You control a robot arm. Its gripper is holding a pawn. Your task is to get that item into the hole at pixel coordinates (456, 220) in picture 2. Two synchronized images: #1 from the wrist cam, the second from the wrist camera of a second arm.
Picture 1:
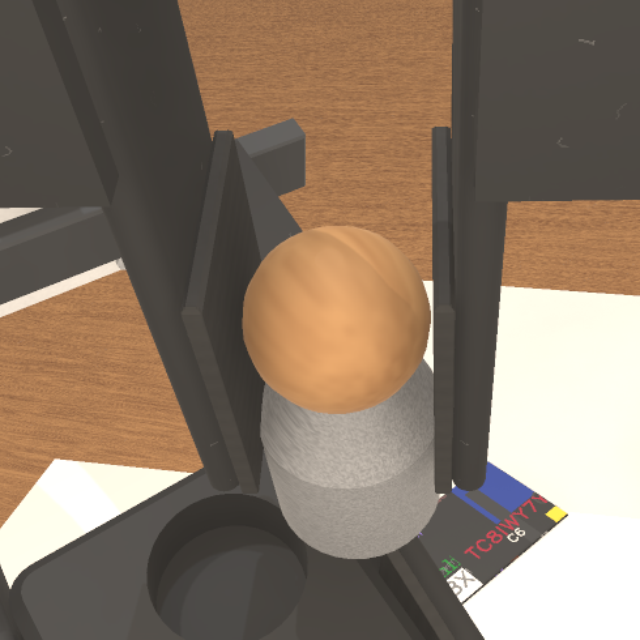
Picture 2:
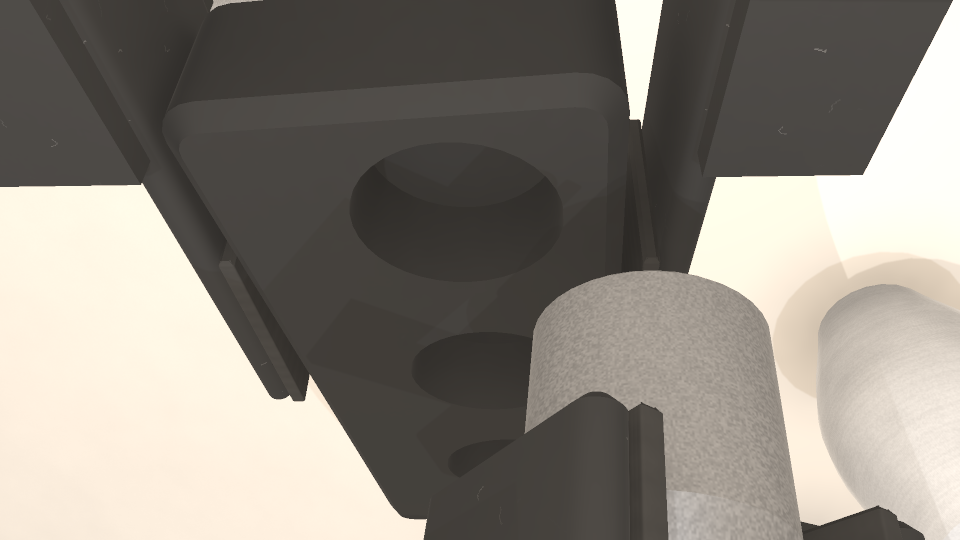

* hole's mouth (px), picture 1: [228, 567]
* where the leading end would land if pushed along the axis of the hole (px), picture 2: [635, 237]

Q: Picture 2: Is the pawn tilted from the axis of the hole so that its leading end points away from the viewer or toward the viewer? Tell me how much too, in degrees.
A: 4° away
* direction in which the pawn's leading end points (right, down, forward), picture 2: [0.12, -0.76, 0.64]
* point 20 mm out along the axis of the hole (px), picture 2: [445, 399]
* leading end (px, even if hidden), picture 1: [359, 482]

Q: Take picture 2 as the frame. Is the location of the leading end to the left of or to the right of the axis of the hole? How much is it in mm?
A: 18.1 mm right
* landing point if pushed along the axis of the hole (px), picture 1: [355, 522]

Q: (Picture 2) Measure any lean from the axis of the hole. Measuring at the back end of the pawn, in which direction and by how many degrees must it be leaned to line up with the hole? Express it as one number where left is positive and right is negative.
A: -5°

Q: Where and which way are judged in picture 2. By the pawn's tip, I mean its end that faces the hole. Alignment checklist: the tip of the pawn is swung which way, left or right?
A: right
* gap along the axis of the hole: 12.5 mm

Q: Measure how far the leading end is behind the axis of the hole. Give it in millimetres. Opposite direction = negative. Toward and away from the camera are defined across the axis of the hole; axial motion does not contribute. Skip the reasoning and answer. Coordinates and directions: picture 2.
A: 3.7

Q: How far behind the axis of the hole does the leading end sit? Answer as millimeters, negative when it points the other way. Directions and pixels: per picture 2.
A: 3.7
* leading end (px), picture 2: [648, 341]
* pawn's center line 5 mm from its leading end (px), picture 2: [649, 387]
